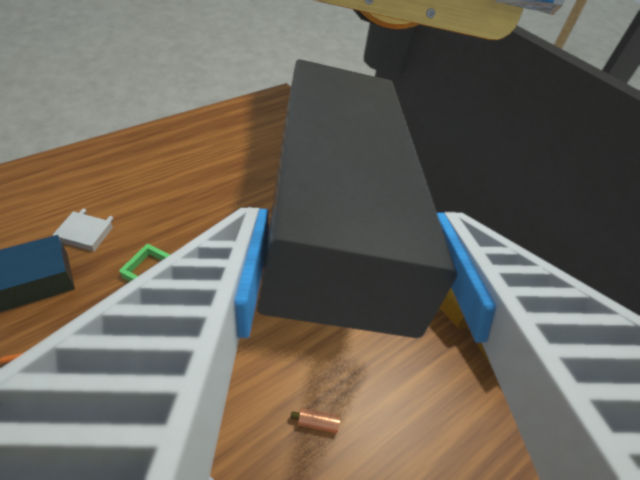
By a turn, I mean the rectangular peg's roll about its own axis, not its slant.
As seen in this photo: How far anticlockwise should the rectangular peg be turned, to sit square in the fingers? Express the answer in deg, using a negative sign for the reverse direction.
+11
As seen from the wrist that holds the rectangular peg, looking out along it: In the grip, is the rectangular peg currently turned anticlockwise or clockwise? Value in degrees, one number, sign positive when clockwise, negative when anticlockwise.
+11
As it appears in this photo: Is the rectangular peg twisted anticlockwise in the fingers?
No
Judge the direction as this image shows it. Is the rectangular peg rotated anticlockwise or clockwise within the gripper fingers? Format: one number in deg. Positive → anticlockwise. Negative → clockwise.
-11
